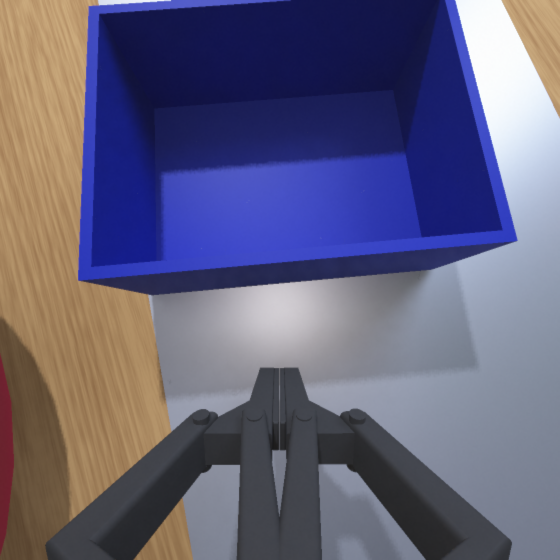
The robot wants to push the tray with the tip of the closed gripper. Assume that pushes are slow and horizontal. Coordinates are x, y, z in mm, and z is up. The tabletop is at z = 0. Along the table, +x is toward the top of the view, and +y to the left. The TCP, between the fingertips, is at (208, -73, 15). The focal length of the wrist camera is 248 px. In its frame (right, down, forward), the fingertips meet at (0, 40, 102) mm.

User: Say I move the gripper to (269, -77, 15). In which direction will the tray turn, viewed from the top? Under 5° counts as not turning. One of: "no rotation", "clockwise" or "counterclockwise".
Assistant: no rotation
